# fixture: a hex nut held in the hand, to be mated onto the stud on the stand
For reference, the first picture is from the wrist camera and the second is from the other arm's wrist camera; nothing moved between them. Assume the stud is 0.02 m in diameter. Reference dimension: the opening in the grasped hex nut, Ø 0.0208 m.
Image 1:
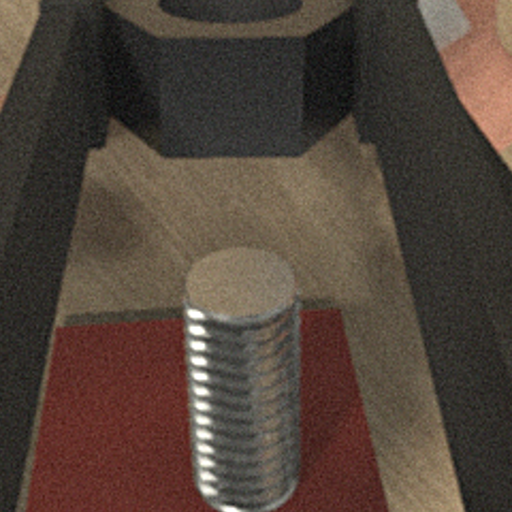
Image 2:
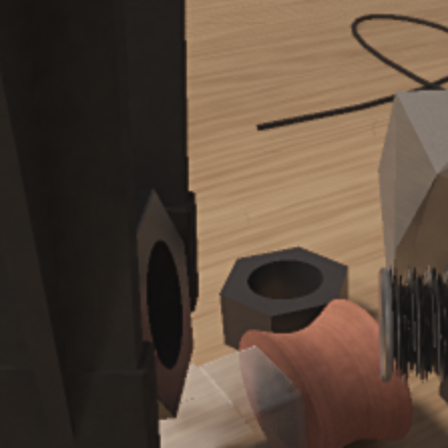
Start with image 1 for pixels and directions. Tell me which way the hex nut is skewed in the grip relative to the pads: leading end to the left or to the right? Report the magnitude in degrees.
left, 1°
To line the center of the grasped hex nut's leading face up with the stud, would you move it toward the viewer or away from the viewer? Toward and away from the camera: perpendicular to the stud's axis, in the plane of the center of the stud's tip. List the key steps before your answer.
Image 1: leading end at [230, 112], stud at [240, 280]
Image 2: leading end at [165, 304], stud at [380, 324]
Let g be the gap along the axis, d the offset away from image 1's camera, and s the offset to the right in image 1
s ≈ -0.7 mm
In image 1 it looks 24.0 mm out along the axis: 0.8 g + 0.61 d = 24.0
In image 2 it looks -4.0 mm across the axis (down is positive): 0.8 d - 0.6 s = -4.0
Solving: g = 34.2 mm, d = -5.5 mm
Final answer: away
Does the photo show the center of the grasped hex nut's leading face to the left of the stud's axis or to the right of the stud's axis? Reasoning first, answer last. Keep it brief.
Leading end at [230, 112], stud at [240, 280]
Gap along the axis ≈ 34.3 mm
Pushed straight on, it lands at [237, 301]
Its miss has a component of 4.0 px to the left
Scale that way ≈ 6.1 px/mm
Offset = 4.0 / 6.1 = 0.7 mm
Final answer: left
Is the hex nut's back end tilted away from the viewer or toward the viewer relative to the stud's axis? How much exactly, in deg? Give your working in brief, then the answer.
If it were straight, the hex nut would be seen about 62° from end-on
It's seen about 68° from end-on
Its back end leans 68 - 62 = 6° away from the viewer, so its leading end points toward the viewer
Final answer: away, 6°
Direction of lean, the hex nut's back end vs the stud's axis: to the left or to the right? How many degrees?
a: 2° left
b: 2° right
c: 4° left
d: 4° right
b
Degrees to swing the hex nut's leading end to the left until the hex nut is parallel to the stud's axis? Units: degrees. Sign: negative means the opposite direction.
-2
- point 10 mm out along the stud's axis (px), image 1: [238, 229]
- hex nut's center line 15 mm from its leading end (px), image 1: [230, 15]
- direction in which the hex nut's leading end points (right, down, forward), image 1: [0.00, 0.95, 0.30]
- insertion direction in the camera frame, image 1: [0.02, 0.92, 0.39]
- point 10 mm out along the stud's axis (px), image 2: [319, 326]
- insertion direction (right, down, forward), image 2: [1.00, -0.02, 0.07]
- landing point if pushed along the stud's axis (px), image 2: [380, 300]
